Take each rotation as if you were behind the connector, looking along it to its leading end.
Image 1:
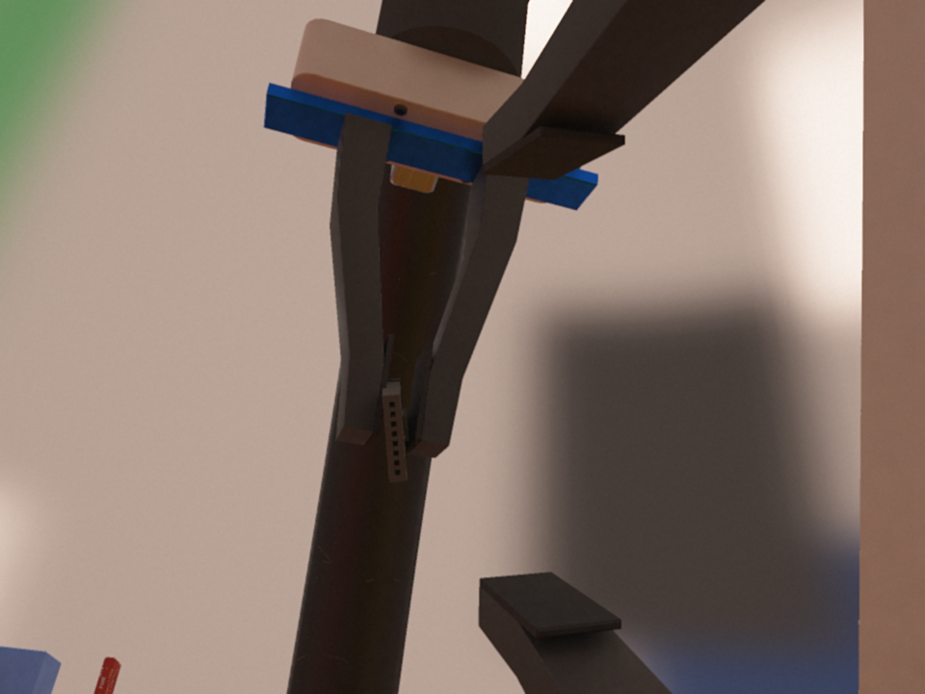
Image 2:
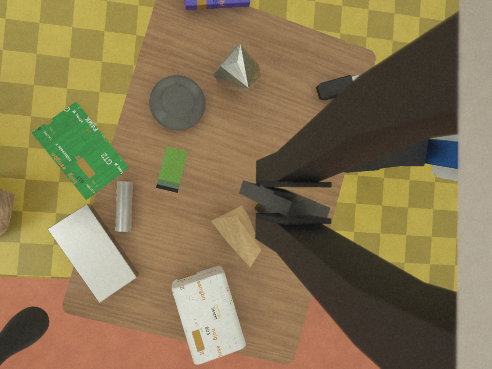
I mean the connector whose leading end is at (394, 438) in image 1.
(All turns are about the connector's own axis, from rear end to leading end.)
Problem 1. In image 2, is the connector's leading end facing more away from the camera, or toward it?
Away
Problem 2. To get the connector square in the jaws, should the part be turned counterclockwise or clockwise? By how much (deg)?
Counterclockwise, 17°
